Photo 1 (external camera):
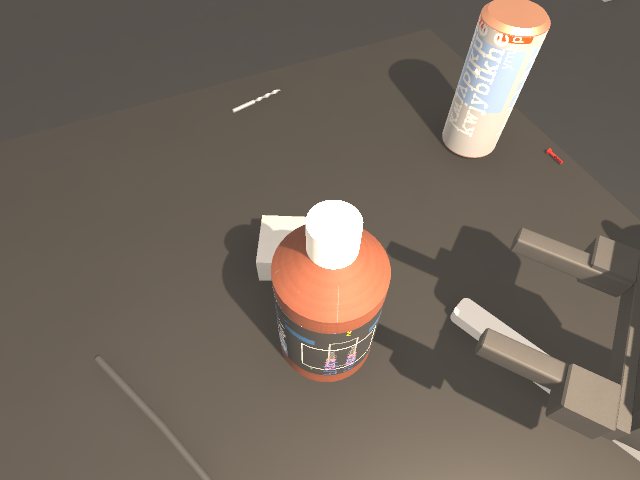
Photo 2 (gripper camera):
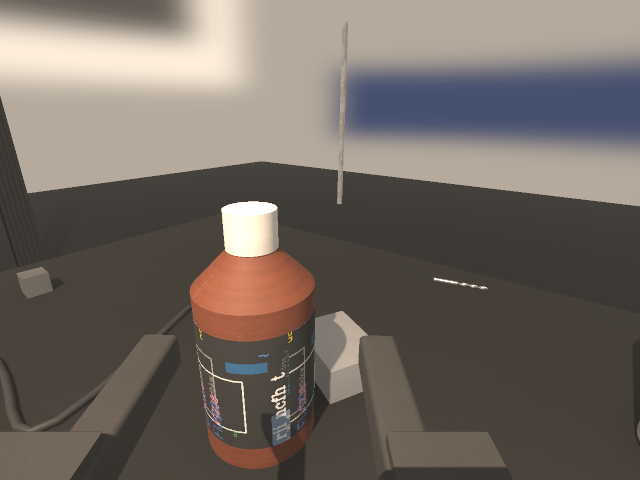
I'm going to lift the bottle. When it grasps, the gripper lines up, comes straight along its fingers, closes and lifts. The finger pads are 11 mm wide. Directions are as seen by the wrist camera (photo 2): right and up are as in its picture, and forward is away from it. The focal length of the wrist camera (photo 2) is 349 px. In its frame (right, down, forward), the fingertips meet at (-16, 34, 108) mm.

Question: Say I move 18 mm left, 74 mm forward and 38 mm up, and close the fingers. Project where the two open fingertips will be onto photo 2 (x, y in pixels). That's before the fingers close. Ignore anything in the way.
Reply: (202, 231) and (308, 232)

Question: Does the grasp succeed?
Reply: Yes

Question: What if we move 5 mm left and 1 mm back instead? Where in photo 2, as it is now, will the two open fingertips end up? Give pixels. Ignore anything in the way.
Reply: (164, 349) and (343, 350)

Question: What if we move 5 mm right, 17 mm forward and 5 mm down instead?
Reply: (212, 349) and (366, 349)

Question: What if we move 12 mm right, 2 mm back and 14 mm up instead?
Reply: (215, 303) and (397, 304)

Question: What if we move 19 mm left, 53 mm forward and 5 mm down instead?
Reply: (184, 324) and (304, 325)
